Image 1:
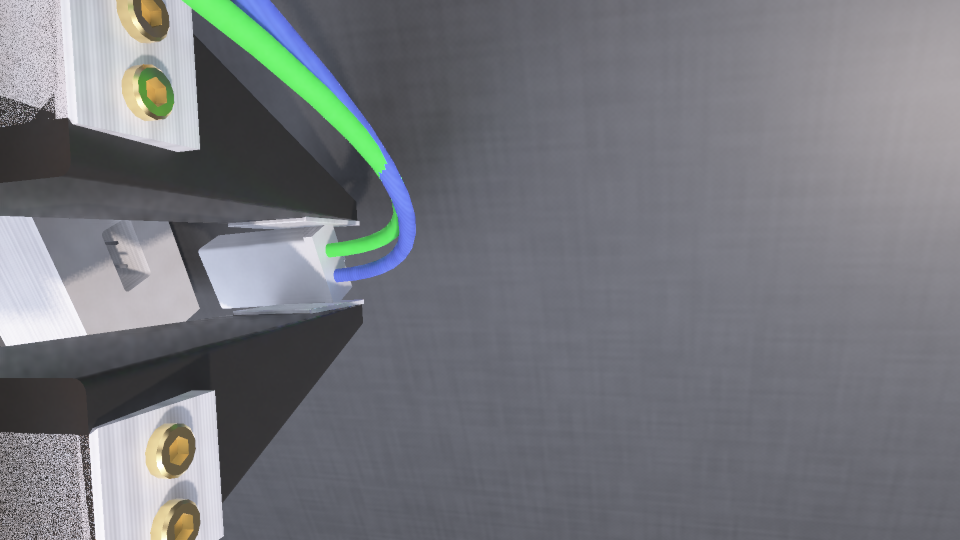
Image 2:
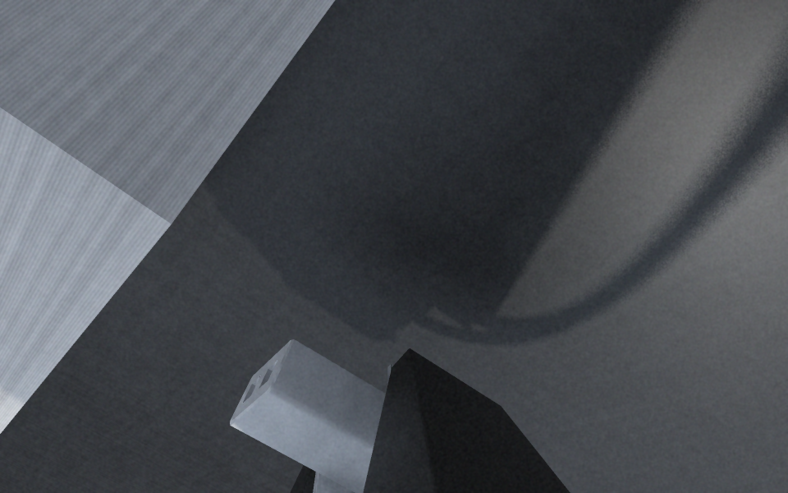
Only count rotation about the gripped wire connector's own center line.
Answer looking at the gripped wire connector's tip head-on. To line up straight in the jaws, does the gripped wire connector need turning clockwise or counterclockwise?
Counterclockwise
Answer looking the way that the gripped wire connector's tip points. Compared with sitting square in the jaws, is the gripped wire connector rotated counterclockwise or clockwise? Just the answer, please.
Counterclockwise
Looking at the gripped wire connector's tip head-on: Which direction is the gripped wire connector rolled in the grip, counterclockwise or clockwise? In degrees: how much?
Clockwise, 25°
